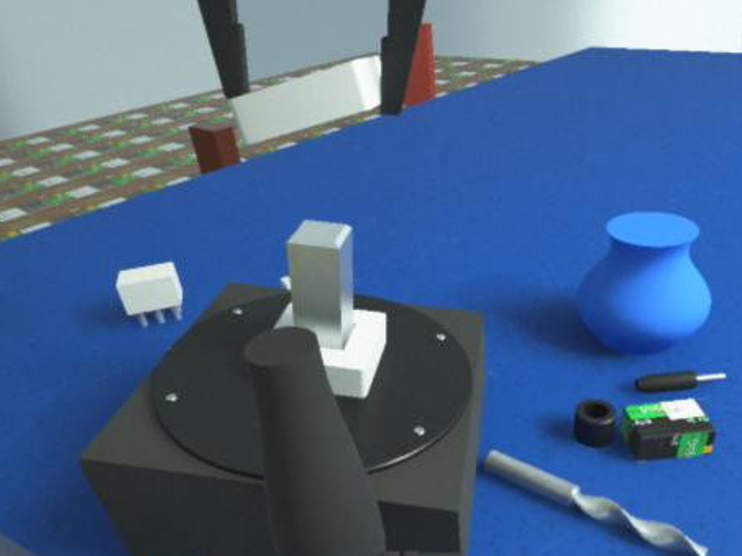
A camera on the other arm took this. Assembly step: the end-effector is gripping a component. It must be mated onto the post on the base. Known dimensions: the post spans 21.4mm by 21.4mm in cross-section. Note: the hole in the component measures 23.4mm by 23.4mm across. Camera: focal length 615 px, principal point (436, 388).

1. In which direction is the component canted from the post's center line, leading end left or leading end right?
right
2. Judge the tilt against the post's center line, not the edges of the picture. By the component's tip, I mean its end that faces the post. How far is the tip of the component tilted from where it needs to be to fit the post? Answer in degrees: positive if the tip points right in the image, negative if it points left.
+17°
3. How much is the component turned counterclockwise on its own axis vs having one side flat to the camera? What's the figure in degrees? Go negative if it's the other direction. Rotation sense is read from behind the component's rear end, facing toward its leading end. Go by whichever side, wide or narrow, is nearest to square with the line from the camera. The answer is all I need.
-15
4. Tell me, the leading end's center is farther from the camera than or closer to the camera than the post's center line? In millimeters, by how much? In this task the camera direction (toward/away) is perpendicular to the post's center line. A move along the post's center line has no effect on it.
9.3 mm farther
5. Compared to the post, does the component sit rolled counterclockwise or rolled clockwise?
counterclockwise
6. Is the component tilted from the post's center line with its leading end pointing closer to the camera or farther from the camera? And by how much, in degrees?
12° closer
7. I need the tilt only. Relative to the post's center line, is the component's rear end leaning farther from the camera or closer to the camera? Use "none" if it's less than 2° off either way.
farther
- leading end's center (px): (322, 120)
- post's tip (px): (319, 230)
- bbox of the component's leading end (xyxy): [243, 97, 390, 147]
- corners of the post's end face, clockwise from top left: (305, 219), (345, 224), (335, 241), (292, 236)
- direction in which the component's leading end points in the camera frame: [0.26, 0.85, 0.46]
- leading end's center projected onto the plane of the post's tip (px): (326, 221)
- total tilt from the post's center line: 21°
